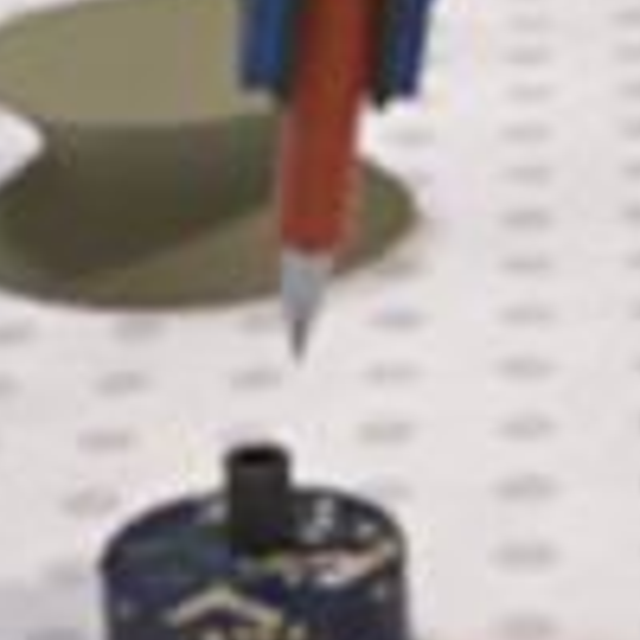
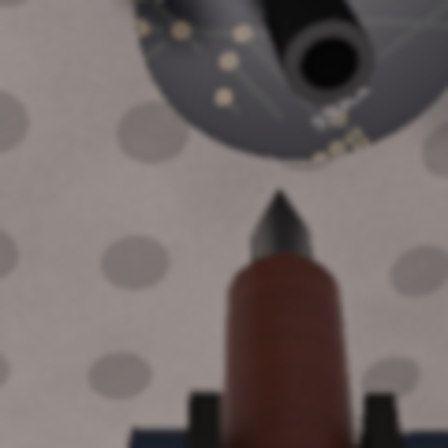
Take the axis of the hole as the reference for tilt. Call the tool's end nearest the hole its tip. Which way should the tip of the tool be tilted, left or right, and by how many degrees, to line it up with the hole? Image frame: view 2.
Left, 8 degrees

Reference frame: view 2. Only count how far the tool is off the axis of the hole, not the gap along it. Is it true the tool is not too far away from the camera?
No

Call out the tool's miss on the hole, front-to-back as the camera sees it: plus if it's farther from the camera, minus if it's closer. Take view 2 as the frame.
+7.1 mm

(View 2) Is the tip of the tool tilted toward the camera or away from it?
away

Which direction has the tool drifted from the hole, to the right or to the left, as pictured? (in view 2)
It has drifted to the left.

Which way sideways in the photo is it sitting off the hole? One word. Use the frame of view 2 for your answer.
left
